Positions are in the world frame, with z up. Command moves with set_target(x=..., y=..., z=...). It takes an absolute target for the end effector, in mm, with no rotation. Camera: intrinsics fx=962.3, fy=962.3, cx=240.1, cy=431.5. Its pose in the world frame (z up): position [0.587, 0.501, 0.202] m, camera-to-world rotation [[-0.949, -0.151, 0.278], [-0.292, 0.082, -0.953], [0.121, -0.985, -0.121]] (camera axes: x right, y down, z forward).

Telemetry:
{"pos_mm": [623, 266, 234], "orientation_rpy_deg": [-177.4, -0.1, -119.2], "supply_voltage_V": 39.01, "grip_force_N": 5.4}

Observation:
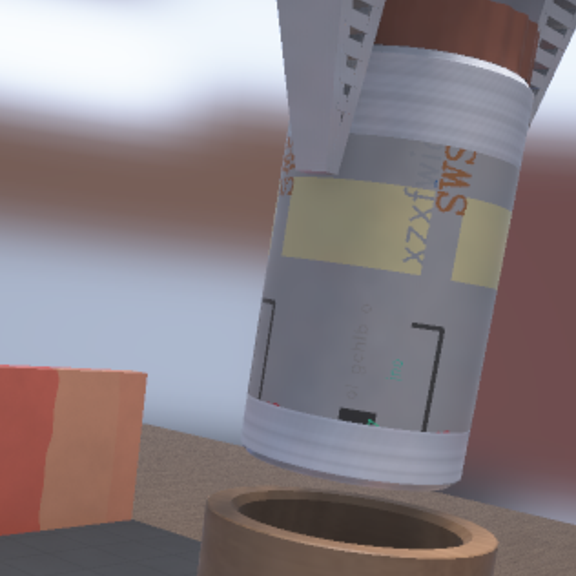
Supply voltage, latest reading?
39.01 V

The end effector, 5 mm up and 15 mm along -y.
set_target(x=623, y=251, z=239)
